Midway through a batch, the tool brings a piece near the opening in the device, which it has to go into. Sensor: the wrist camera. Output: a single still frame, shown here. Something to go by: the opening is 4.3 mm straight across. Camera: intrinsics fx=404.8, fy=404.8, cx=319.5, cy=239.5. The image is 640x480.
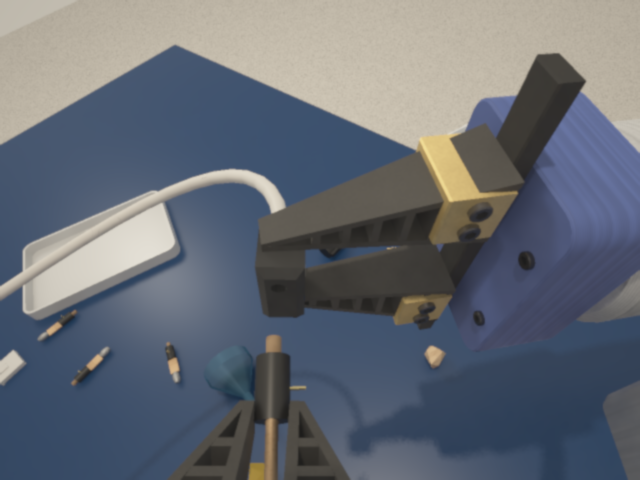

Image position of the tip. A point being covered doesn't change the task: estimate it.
(273, 337)
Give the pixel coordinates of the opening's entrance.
(278, 288)
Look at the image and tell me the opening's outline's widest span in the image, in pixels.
16
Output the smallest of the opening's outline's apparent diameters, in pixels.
8
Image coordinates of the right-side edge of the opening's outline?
(286, 288)
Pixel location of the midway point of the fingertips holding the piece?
(272, 416)
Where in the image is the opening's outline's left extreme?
(270, 288)
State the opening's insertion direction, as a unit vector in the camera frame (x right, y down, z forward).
[0.00, -0.81, 0.59]
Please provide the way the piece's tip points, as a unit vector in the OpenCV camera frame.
[-0.04, -0.84, 0.54]
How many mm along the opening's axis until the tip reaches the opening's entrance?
13.3 mm
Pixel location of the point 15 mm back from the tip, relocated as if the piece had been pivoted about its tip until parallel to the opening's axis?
(269, 400)
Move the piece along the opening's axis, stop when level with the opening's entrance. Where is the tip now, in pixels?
(277, 290)
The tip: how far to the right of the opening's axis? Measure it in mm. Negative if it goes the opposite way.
-0.3
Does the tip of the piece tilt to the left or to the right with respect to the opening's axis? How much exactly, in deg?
3° left
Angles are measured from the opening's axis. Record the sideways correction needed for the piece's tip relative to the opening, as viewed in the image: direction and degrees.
Right, 3°
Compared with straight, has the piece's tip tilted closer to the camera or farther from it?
Closer to the camera.
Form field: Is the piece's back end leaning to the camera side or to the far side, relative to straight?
The back end leans 3° to the far side.
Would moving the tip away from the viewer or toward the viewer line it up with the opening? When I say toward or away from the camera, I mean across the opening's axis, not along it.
Toward
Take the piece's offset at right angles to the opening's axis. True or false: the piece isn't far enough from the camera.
False
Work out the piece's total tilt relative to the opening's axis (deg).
4
